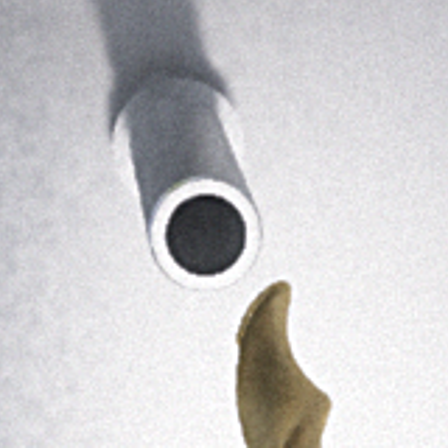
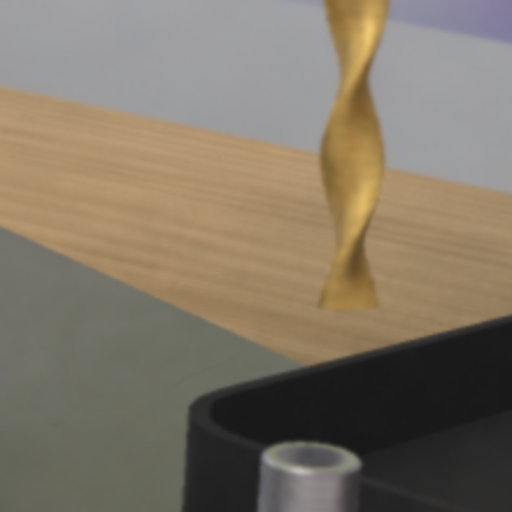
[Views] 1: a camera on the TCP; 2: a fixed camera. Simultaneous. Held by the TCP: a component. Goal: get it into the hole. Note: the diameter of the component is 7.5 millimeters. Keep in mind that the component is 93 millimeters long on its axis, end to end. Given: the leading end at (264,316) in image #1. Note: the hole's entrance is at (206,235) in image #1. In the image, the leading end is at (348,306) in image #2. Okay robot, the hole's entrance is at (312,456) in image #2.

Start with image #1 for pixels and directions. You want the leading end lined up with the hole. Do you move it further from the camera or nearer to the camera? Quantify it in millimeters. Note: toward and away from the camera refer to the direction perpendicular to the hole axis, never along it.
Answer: Further, 0.4 mm
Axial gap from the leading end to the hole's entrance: 18.7 mm
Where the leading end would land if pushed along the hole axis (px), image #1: (230,222)
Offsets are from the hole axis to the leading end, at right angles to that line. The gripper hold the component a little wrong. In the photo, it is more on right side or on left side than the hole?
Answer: Right side
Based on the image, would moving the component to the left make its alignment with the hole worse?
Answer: No
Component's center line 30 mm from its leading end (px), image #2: (355,43)
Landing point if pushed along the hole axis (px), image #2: (335,460)
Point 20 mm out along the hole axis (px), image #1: (238,338)
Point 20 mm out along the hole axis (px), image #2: (325,291)
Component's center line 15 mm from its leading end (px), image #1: (286,416)
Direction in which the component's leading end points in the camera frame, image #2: [-0.07, 0.95, 0.31]
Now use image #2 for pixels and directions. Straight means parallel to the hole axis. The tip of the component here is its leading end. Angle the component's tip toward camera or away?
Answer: away
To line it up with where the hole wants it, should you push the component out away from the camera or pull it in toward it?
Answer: Push out
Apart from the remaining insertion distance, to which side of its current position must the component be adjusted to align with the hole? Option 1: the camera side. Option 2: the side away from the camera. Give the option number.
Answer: 2
